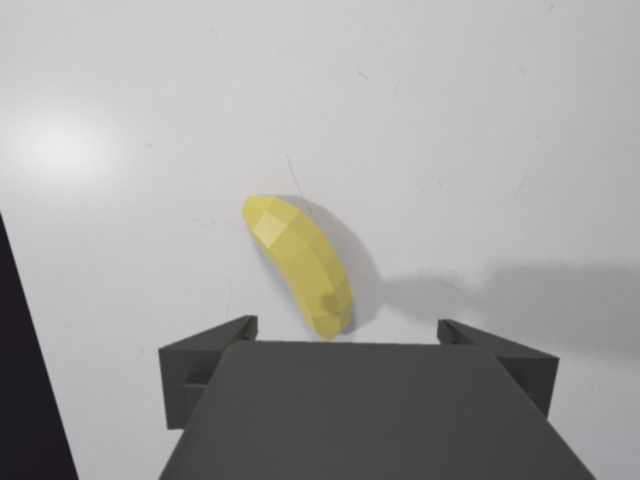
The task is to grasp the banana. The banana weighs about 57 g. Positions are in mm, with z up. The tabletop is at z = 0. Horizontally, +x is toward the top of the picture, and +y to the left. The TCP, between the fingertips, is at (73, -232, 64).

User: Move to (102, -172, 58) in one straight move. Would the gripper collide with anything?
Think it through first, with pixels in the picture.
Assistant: Path of the gripper's tip: (347, 325) to (215, 259)
Height above the table: 64 mm to 58 mm
Nothing is in the way.
Answer: No.

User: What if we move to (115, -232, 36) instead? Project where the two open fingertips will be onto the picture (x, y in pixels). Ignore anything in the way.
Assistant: (265, 222) and (426, 224)

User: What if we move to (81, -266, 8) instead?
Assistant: (329, 269) and (464, 271)

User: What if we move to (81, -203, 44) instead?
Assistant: (208, 290) and (368, 293)

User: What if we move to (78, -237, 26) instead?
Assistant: (278, 283) and (424, 285)
